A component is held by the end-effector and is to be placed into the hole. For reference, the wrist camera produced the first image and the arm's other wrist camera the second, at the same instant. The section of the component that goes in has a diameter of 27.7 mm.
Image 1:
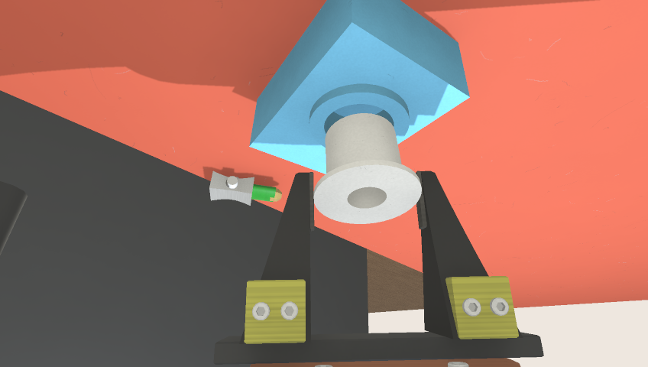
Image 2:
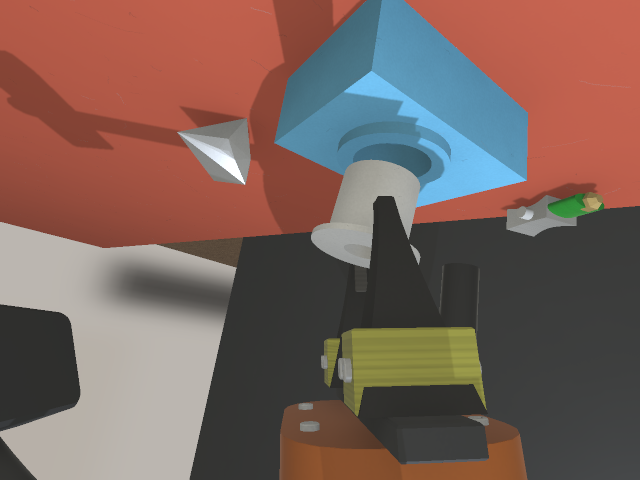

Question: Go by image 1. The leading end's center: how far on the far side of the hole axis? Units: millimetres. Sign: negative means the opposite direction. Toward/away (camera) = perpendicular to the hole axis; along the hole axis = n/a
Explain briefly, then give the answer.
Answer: Image 1: leading end at x=359, y=139, hole at x=358, y=127
Image 2: leading end at x=381, y=181, hole at x=391, y=163
Let g be the gap along the axis, d the offset away from image 1's camera, and s the offset to the right in image 1
s ≈ 0.5 mm
In image 1 it looks 4.6 mm out along the axis: 0.79 g + 0.61 d = 4.6
In image 2 it looks -2.7 mm across the axis (right is positive): 1.0 d + 0.06 s = -2.7
Solving: g = 7.9 mm, d = -2.7 mm
Answer: -2.7
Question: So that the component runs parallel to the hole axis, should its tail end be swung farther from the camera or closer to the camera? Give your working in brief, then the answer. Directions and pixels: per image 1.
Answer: Leading end at x=359, y=139
20 mm back along its center line: x=364, y=180
If it were straight, that would be at x=360, y=183
The difference has a component of 3.1 px closer to the camera
At about 1.31 px/mm, that's 3.1 / 1.31 = 2.4 mm
Its tail end leans asin(2.4 / 20) = 7° that way, so its leading end points farther from the camera
Answer: Farther
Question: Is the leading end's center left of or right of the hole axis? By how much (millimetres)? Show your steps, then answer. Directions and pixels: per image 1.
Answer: Leading end at x=359, y=139, hole at x=358, y=127
Gap along the axis ≈ 7.9 mm
Pushed straight in, it lands at x=359, y=123
Its miss has a component of 1.2 px right
Scale that way ≈ 2.45 px/mm
Offset = 1.2 / 2.45 = 0.5 mm
Answer: Right, 0.5 mm
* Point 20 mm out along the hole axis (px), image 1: x=359, y=169
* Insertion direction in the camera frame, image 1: [0.04, -0.89, 0.46]
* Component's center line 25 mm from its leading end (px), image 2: x=365, y=244
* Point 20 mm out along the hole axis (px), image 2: x=385, y=214
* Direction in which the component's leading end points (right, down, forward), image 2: [0.28, -0.91, 0.30]
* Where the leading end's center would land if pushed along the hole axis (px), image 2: x=384, y=162
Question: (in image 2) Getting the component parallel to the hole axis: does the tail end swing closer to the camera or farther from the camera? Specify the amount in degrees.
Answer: Farther, 5 deg
